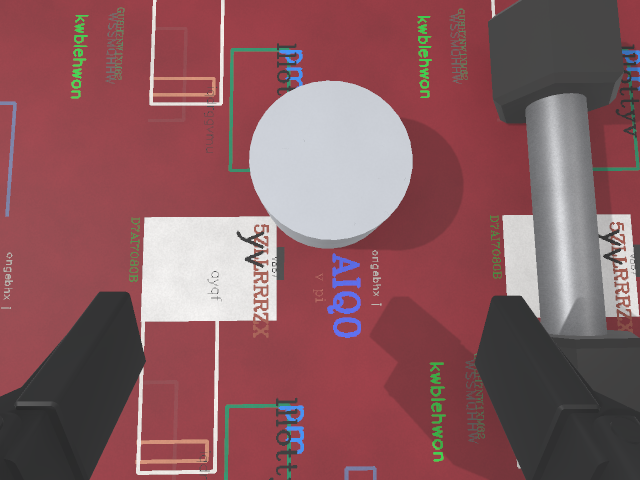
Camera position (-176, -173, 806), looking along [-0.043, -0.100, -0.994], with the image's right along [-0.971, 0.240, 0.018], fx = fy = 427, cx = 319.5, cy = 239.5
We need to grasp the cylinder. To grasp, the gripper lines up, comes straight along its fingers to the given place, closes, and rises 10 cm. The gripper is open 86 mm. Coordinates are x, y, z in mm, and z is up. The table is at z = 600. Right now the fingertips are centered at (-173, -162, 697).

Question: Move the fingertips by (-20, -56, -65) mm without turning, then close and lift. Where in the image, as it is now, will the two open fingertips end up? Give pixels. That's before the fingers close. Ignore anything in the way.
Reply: (224, 168) and (430, 171)

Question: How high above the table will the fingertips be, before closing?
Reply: 32 mm

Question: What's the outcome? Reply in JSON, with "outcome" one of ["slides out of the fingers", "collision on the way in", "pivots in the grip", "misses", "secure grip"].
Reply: {"outcome": "secure grip"}

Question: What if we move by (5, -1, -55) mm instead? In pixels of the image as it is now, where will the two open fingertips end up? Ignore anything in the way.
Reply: (183, 314) and (410, 316)

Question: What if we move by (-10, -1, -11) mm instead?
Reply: (189, 312) and (499, 315)
